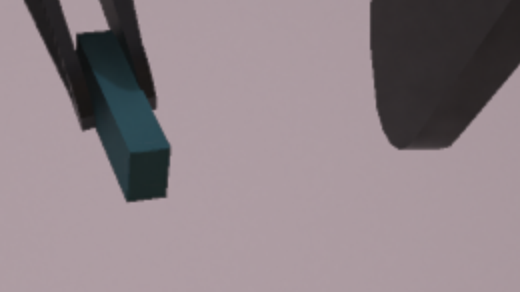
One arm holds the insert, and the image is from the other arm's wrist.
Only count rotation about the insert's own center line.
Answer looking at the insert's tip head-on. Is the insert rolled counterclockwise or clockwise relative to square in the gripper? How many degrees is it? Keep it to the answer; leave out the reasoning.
13° clockwise

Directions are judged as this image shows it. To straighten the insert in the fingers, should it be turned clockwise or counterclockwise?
Counterclockwise
